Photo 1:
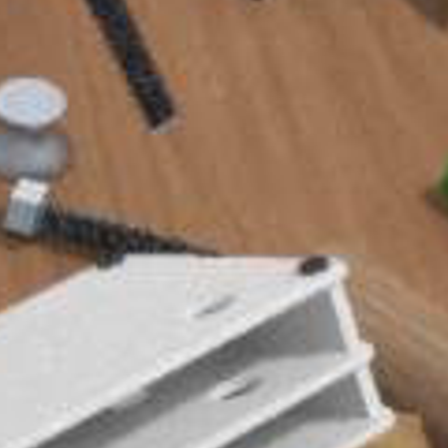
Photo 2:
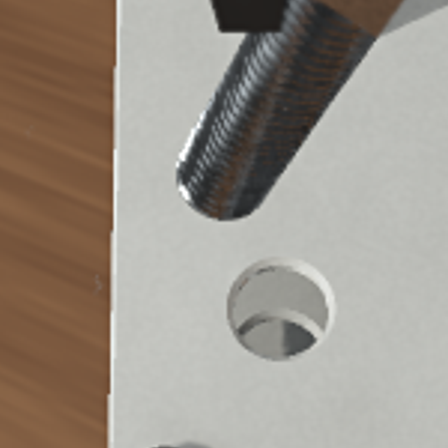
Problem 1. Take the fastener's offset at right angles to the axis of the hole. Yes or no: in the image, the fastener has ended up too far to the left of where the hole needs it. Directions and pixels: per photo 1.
No

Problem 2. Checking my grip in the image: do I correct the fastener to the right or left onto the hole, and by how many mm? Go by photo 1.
Left, 3 mm

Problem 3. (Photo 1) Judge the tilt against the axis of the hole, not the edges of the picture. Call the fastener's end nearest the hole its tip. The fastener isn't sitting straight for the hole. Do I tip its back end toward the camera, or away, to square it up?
Toward

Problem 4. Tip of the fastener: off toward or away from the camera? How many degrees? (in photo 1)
Toward, 11°

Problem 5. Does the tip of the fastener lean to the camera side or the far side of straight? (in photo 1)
It leans to the camera side, by 11°.

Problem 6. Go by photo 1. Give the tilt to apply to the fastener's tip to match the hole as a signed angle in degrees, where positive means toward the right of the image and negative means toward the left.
-8°

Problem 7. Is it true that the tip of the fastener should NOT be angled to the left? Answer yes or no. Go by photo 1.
no

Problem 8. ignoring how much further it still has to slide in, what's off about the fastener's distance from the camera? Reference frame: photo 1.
it's too close
